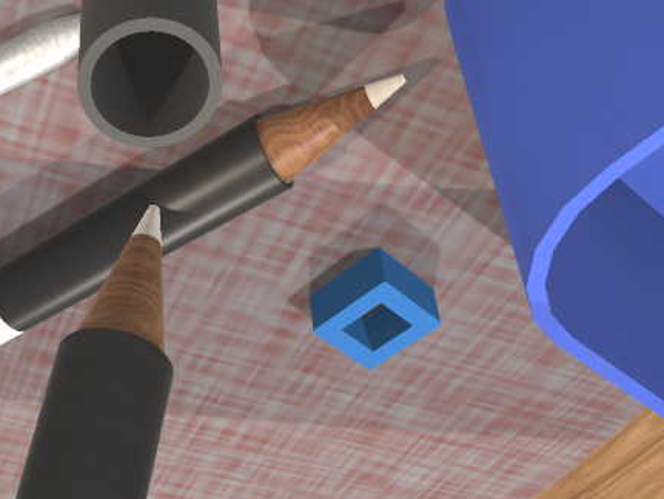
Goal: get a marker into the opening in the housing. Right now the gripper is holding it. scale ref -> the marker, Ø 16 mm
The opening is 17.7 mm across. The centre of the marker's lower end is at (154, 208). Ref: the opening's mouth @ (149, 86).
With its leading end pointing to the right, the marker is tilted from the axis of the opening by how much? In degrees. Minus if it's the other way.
11
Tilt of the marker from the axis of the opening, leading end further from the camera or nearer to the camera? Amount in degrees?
nearer, 7°
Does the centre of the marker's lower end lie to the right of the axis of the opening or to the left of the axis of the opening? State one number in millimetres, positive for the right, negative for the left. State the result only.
0.4
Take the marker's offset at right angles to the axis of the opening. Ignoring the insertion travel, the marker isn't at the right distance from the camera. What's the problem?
It's too far from the camera.
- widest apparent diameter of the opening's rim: 119 px
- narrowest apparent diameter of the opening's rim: 105 px
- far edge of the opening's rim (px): (150, 136)
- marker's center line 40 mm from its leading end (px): (95, 442)
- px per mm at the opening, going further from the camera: 6.0
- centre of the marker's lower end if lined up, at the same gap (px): (150, 162)
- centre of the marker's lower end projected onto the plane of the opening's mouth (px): (153, 133)
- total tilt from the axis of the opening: 13°
